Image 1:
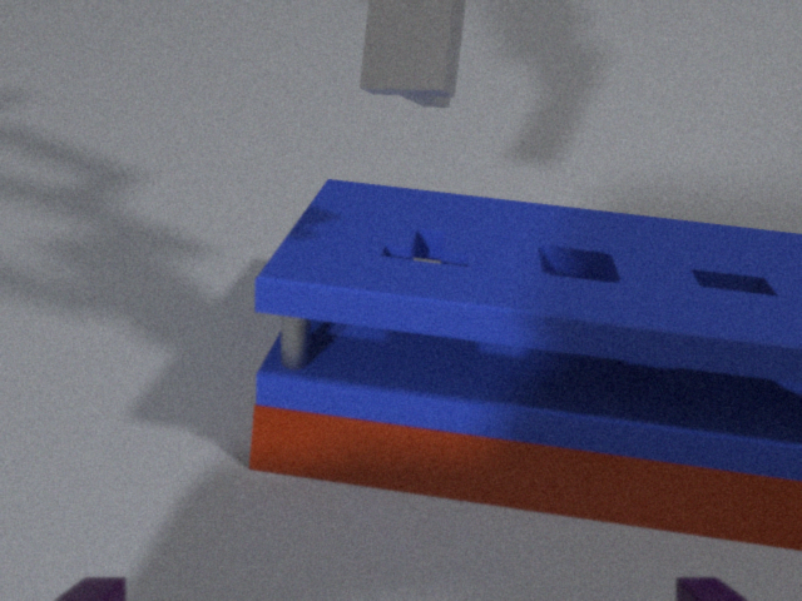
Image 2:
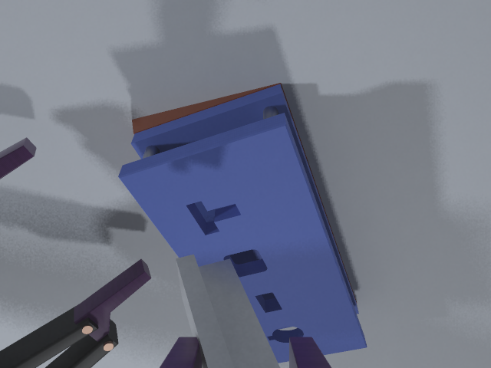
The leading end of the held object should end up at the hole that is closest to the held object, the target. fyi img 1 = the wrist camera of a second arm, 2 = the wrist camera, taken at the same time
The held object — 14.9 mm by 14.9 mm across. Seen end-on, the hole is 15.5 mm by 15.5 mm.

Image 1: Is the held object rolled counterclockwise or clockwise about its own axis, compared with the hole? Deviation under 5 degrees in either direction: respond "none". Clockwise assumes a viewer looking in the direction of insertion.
clockwise
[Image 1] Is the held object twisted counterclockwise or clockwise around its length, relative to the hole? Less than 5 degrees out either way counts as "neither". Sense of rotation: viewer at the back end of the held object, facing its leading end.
clockwise
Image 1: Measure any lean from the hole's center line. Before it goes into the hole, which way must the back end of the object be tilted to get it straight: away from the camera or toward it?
The back end must be tilted 21° toward the camera.
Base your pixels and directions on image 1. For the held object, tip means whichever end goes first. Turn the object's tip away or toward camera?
away
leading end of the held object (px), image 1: (419, 98)
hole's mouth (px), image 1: (427, 245)
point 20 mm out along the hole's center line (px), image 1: (438, 138)
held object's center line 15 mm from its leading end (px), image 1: (429, 7)
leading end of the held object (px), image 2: (205, 271)
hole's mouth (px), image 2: (216, 215)
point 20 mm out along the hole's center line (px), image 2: (213, 262)
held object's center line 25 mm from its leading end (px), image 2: (232, 345)
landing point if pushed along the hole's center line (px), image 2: (211, 207)
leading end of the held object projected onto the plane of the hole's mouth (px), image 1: (406, 242)
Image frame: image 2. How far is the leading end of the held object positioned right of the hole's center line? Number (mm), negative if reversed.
-2.1
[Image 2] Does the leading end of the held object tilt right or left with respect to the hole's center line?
left
